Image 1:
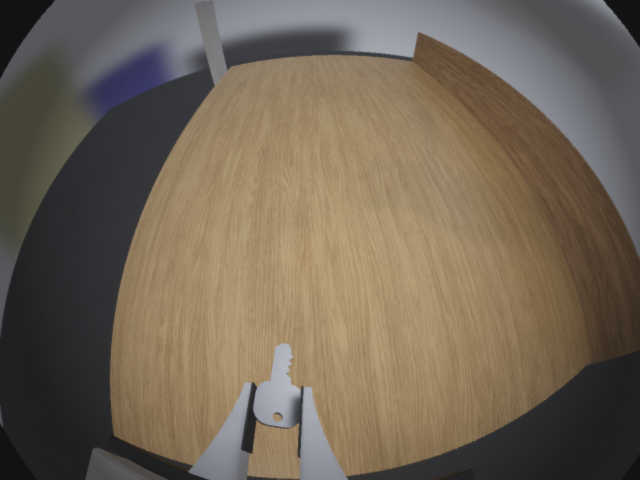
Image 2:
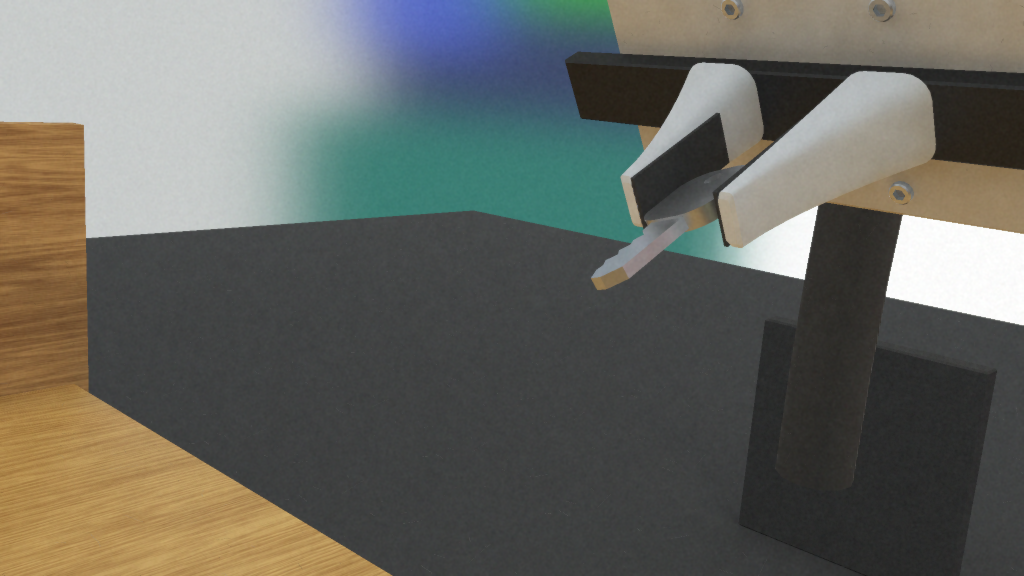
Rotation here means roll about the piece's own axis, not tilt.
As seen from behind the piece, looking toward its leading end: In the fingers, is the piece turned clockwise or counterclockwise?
clockwise
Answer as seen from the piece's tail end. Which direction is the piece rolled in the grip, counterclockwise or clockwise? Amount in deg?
clockwise, 19 degrees
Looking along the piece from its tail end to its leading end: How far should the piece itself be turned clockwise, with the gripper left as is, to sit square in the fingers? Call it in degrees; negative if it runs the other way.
-19
